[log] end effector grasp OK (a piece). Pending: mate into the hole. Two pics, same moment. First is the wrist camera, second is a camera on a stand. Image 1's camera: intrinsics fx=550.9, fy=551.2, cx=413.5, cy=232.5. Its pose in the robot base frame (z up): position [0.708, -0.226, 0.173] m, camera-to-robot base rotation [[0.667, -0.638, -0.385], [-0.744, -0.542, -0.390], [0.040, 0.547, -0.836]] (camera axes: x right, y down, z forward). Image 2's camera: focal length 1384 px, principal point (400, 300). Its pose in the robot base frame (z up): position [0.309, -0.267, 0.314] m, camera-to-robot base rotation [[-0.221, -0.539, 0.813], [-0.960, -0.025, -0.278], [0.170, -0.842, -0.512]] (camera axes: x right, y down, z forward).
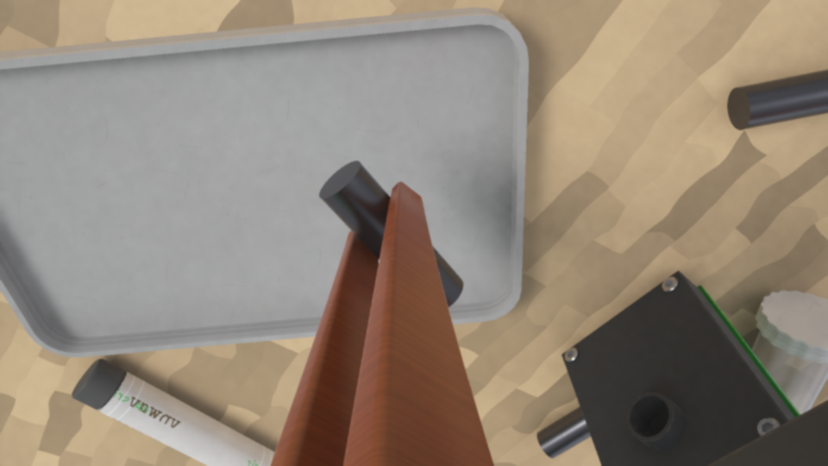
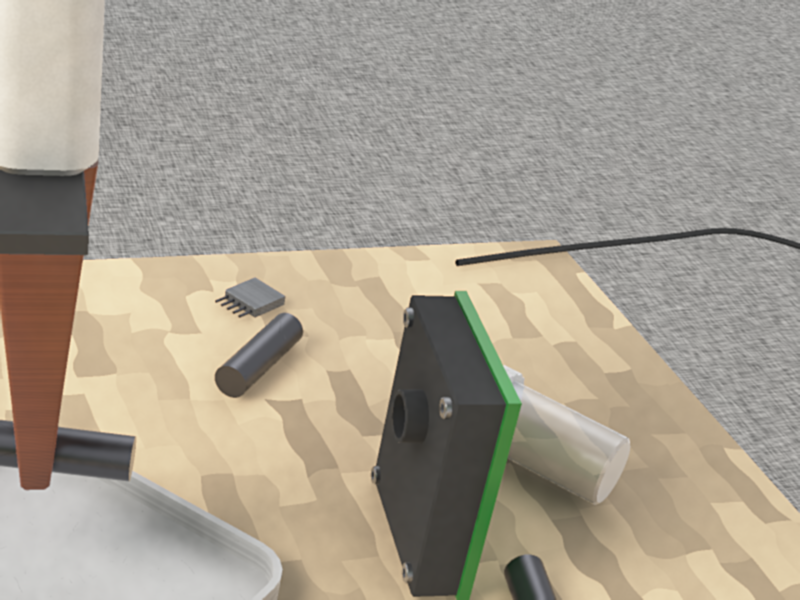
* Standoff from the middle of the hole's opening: 84.4 mm
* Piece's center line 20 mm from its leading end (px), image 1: (403, 249)
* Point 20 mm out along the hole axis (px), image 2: (338, 416)
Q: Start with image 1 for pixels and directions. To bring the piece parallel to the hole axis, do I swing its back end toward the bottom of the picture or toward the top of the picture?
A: Down
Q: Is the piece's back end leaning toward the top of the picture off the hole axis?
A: Yes
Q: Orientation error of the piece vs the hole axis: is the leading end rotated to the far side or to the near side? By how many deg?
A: Far side, 5.3 degrees
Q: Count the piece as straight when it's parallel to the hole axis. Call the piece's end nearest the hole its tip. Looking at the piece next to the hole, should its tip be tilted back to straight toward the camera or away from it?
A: Its tip should be tilted back toward the camera.
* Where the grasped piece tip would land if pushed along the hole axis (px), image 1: (615, 412)
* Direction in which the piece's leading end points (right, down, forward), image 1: [0.59, 0.67, 0.46]
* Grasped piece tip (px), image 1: (443, 294)
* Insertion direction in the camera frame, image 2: [0.96, 0.03, 0.28]
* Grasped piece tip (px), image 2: (132, 458)
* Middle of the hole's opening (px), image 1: (648, 416)
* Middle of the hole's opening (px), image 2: (398, 416)
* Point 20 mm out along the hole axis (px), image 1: (613, 390)
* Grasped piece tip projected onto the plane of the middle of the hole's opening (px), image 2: (401, 456)
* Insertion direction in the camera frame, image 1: [0.74, 0.54, 0.39]
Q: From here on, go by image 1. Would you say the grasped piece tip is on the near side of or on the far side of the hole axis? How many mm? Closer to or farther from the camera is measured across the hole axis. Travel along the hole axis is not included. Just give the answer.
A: Far side, 12.1 mm
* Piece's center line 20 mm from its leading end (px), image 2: (65, 450)
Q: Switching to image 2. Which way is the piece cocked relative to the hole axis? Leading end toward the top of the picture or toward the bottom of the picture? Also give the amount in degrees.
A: Down, 7.2 degrees
